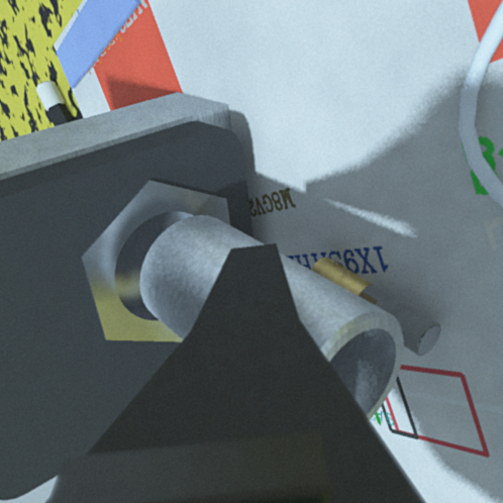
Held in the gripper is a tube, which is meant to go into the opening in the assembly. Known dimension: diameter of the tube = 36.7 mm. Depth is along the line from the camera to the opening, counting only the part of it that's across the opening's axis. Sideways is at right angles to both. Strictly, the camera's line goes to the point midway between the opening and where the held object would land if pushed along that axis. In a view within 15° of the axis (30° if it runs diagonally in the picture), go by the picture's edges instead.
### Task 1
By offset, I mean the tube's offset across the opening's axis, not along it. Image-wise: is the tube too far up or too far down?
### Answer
Too far up

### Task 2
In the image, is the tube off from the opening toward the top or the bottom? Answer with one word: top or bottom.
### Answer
top

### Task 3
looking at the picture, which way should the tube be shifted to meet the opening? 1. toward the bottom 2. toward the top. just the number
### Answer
1

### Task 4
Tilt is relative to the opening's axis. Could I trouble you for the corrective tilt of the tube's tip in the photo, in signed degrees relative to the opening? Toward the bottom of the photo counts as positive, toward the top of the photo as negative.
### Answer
+2°

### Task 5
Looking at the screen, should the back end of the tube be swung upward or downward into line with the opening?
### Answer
upward

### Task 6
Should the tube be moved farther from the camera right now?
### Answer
No

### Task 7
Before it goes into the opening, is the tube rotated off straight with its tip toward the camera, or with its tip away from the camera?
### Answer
It's rotated with its tip toward the camera.
